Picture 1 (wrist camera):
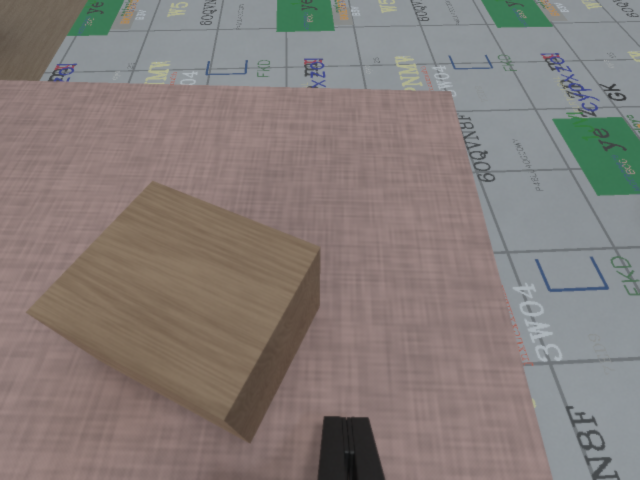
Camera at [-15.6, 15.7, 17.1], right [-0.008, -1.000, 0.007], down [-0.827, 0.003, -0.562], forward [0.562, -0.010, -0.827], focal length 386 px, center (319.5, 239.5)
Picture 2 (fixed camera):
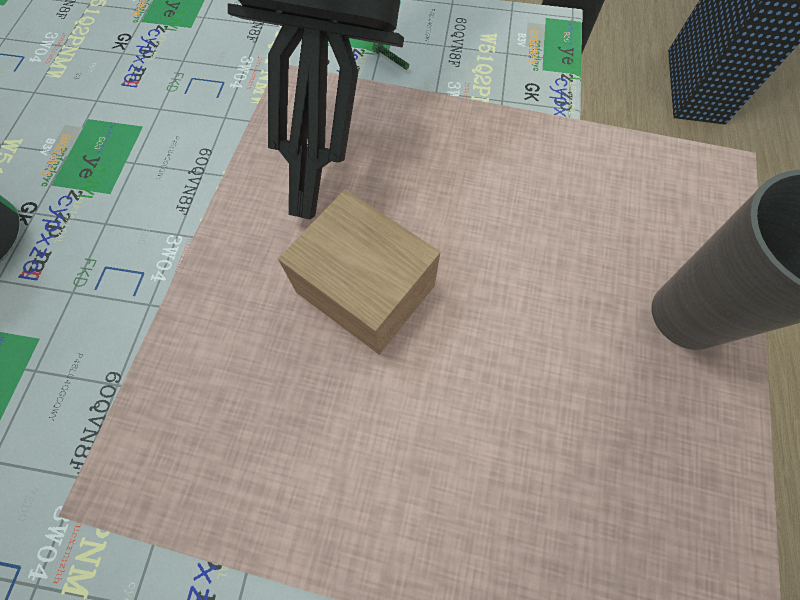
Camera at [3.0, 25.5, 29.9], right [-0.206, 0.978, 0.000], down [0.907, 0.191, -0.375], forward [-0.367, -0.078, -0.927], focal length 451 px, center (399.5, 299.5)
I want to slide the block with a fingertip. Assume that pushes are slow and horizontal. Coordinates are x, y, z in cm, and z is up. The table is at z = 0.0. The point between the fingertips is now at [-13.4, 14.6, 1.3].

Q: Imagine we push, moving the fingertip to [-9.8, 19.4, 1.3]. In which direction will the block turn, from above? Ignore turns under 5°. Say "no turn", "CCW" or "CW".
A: no turn

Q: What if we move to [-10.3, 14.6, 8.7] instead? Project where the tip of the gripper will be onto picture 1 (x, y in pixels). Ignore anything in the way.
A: [357, 250]
